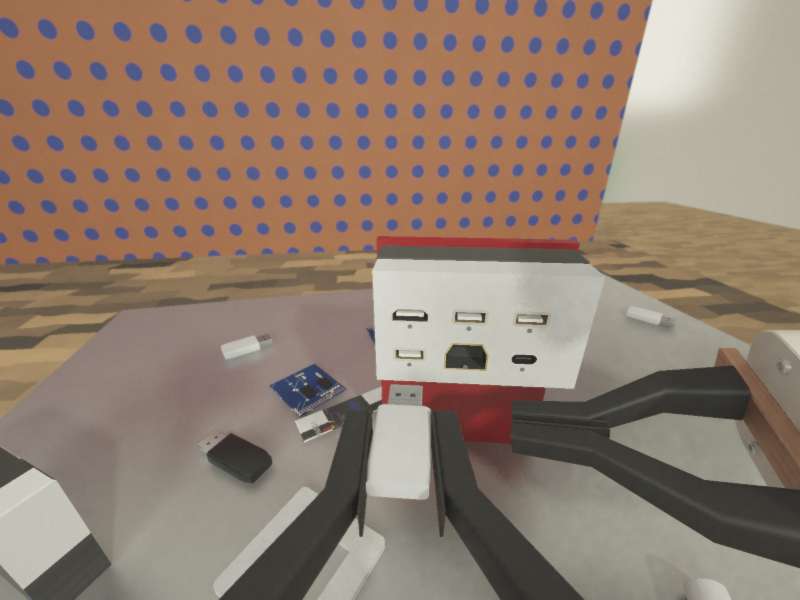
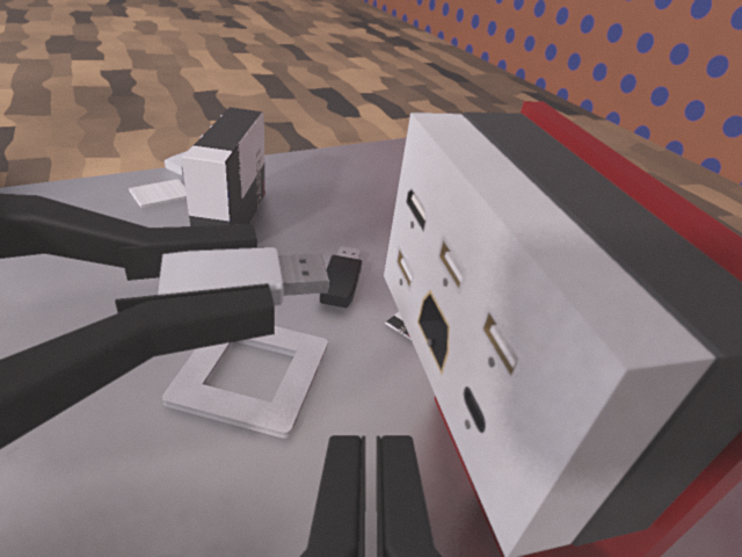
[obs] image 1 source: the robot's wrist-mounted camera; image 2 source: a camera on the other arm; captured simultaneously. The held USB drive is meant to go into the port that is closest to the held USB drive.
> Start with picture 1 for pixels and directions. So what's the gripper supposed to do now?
It's lined up and straight, so guide it straight in.
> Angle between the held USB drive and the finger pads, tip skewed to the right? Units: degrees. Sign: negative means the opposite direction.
+4
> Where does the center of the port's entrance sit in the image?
(409, 354)
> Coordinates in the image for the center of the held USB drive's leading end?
(406, 389)
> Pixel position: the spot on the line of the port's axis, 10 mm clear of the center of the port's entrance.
(408, 368)
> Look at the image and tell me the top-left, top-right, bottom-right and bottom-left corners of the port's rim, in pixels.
(395, 349), (423, 350), (423, 359), (395, 358)
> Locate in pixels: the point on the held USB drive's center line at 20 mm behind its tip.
(402, 430)
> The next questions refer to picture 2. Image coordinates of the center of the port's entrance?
(404, 267)
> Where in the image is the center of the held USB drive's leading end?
(324, 272)
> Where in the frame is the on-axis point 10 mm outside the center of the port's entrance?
(370, 269)
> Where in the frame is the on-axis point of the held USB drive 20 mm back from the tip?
(248, 277)
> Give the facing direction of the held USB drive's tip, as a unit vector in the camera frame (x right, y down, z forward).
[0.96, -0.06, 0.26]
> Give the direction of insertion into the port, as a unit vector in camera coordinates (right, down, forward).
[0.96, -0.06, 0.26]
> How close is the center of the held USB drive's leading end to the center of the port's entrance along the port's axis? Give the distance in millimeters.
22.7 mm
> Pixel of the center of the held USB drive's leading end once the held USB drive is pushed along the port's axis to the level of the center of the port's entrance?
(404, 267)
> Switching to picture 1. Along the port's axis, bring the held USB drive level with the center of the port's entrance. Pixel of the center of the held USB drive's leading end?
(409, 354)
